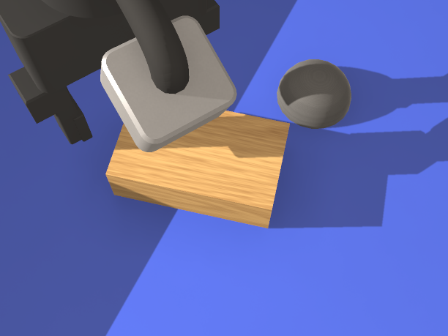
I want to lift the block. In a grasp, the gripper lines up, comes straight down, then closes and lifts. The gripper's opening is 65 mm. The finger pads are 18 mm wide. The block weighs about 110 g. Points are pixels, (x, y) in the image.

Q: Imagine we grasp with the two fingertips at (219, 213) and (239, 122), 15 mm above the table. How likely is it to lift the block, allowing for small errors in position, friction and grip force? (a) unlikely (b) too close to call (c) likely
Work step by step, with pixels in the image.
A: Way in: clear.
The fingers overlap it by 16 mm from their tips.
Width at the pads: 59 mm
Once gripped, the pads press on it head-on.
Weight: about 110 g
Center of mass: (200, 159), 19 mm horizontally from the middle of where it's gripped
The pads can hold that.
Answer: c
